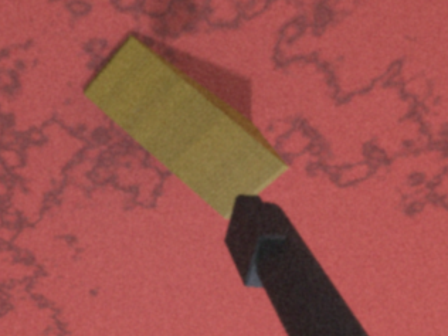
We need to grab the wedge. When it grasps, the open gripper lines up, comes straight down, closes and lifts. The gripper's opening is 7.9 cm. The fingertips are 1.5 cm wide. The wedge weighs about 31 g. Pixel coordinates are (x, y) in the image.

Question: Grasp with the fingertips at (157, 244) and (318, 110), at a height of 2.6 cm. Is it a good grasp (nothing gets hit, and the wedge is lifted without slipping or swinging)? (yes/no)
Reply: yes
